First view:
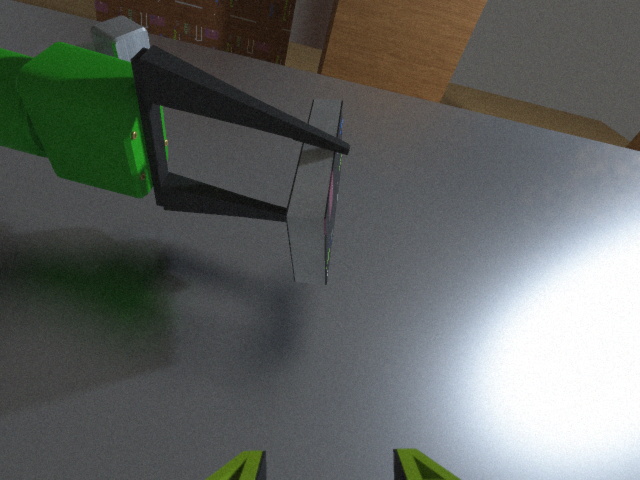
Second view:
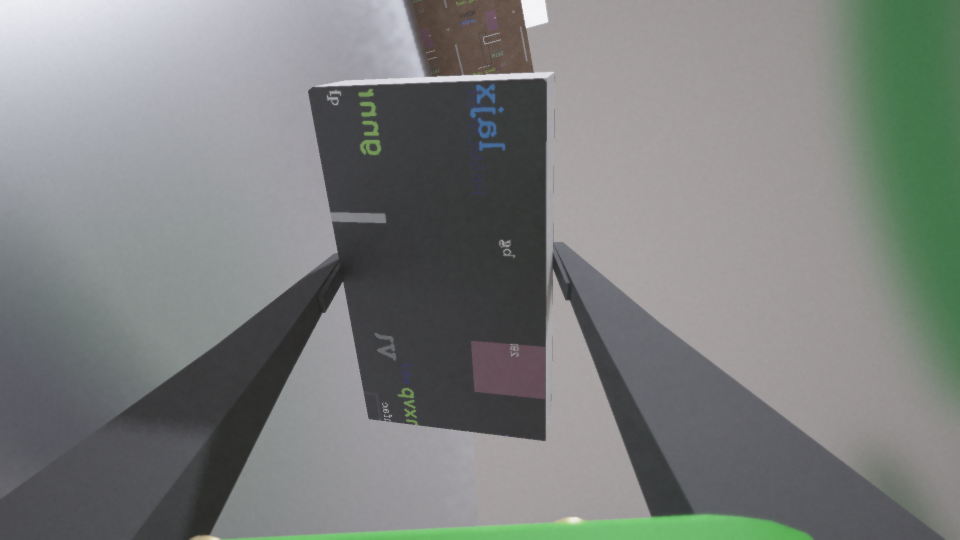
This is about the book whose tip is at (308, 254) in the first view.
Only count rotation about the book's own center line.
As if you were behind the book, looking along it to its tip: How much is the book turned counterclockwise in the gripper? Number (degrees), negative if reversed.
-14.3
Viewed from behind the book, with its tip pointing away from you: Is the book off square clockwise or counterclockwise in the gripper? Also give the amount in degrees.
14.3° clockwise
